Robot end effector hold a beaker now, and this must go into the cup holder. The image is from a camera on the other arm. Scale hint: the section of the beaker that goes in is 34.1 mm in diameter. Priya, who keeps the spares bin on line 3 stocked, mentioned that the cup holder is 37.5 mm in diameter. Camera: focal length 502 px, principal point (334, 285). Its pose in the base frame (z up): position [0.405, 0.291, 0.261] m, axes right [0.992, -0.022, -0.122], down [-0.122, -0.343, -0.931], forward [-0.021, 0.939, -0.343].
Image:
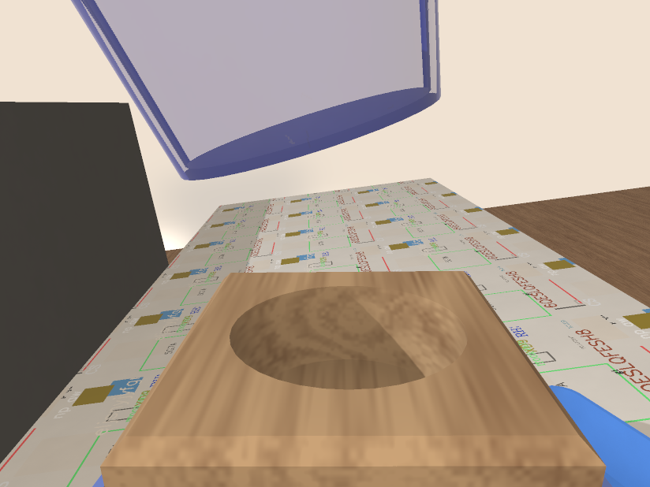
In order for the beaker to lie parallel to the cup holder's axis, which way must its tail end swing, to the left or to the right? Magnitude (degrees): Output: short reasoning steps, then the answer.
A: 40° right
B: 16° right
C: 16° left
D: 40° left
Leading end at (308, 133)
10 mm back along its center line: (283, 51)
If it were straight, that would be at (305, 47)
The difference has a component of 22.2 px to the left
At about 8.23 px/mm, that's 22.2 / 8.23 = 2.7 mm
Its tail end leans asin(2.7 / 10) = 16° that way, so its leading end points to the right
Final answer: B
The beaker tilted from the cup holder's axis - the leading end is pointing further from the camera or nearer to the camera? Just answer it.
Further
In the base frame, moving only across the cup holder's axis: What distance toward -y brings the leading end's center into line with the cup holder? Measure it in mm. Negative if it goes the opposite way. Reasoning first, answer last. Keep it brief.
Move to the right ≈ 5.2 mm, along [0.99, -0.01, -0.11]
Move further from the camera ≈ 5.9 mm, along [0.01, 1.00, 0.00]
y: 5.2 × -0.01 + 5.9 × 1.0 = 5.8 mm
Final answer: -5.8
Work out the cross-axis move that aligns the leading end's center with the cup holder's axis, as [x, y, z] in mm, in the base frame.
[5.2, 5.9, -0.5]
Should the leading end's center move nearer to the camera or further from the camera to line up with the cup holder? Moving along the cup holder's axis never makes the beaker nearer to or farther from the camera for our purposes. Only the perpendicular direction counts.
Further
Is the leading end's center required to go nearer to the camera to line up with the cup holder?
No
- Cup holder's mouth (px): (347, 326)
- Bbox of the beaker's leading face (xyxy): [181, 92, 440, 180]
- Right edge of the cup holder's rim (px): (463, 324)
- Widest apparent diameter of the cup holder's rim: 237 px
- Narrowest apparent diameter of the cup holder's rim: 103 px
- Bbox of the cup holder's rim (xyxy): [230, 286, 466, 388]
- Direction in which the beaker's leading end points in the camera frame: [0.28, 0.87, 0.39]
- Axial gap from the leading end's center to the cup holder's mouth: 30.3 mm
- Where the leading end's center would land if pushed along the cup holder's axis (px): (314, 343)
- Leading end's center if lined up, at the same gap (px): (346, 130)
